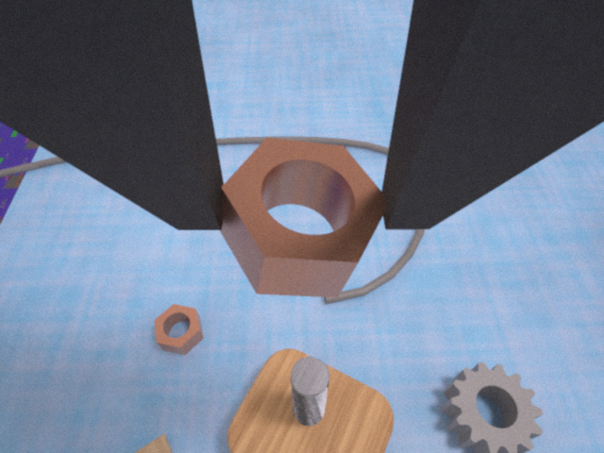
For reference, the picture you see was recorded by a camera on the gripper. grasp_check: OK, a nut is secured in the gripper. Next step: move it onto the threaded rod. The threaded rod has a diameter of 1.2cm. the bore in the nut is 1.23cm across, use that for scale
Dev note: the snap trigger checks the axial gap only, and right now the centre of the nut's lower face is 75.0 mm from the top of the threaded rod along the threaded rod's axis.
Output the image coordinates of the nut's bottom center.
(295, 237)
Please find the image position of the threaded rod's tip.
(310, 375)
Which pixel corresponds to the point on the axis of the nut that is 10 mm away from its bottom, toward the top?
(308, 195)
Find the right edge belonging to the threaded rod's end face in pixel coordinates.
(329, 375)
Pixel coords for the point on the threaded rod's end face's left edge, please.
(290, 375)
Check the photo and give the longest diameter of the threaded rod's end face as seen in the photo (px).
39 px
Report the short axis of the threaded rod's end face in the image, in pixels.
38 px
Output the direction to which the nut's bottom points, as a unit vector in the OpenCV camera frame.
[-0.18, 0.56, 0.81]
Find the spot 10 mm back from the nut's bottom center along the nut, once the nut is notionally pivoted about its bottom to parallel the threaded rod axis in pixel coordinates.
(294, 193)
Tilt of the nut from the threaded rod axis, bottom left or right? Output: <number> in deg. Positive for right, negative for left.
-10.7
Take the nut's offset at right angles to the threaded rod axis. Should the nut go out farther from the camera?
Yes
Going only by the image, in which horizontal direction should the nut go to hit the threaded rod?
Rightward
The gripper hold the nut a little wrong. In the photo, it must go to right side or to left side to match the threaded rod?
Right side
